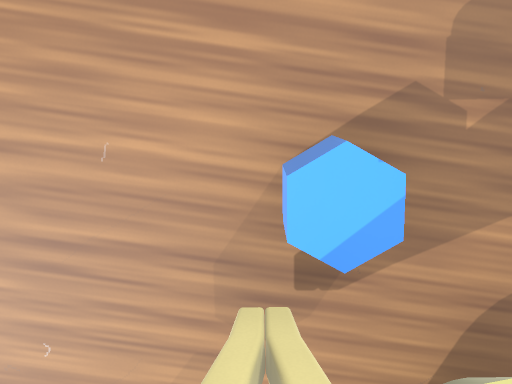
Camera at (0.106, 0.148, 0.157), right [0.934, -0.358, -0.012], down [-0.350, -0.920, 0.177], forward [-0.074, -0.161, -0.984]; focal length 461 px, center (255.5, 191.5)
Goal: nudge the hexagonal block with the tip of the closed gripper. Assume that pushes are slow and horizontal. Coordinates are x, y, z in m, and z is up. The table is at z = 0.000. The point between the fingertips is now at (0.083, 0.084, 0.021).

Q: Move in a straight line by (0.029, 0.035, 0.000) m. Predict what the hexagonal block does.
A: It slides, and turns clockwise by about 25° (seen from above).
